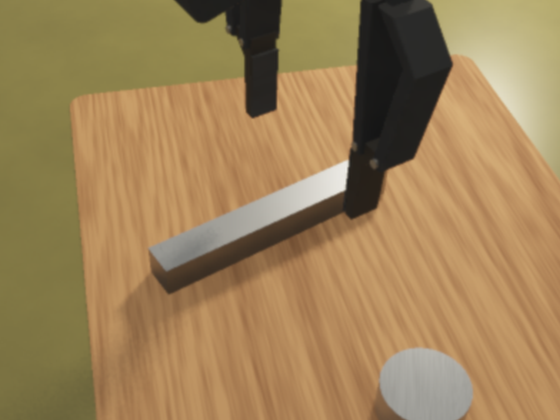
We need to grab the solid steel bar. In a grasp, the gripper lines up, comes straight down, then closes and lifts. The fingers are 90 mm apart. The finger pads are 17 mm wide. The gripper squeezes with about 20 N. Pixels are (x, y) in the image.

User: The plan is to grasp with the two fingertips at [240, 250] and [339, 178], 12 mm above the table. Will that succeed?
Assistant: No
